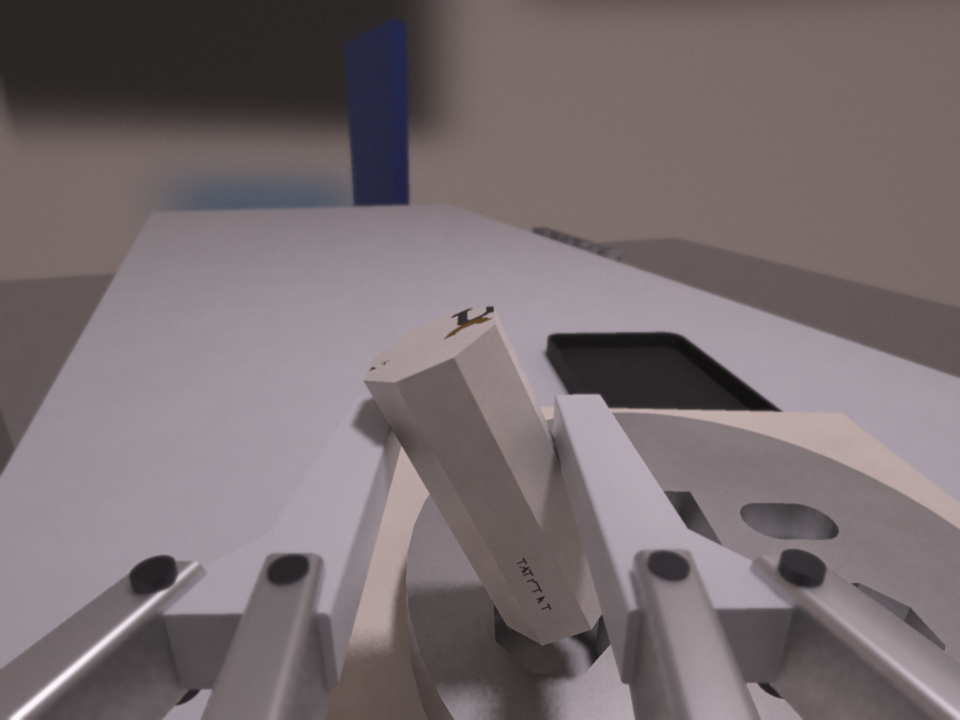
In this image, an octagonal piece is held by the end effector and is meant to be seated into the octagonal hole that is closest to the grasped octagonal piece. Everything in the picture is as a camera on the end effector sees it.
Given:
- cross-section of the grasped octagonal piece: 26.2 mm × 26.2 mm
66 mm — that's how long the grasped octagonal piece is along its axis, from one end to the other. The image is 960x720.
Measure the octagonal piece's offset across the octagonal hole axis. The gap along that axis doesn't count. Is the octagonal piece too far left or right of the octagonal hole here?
right
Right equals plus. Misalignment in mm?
1 mm
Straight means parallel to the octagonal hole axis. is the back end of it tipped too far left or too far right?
left
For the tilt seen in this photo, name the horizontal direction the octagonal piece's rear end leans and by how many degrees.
Left, 25°
